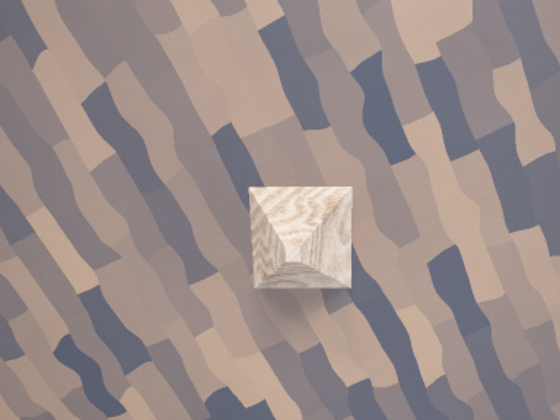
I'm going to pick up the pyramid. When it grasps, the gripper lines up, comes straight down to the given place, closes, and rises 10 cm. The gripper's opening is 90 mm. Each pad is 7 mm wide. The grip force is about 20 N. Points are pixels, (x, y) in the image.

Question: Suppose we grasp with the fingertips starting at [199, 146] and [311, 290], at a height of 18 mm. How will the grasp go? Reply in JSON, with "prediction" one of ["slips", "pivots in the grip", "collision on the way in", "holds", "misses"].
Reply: {"prediction": "slips"}
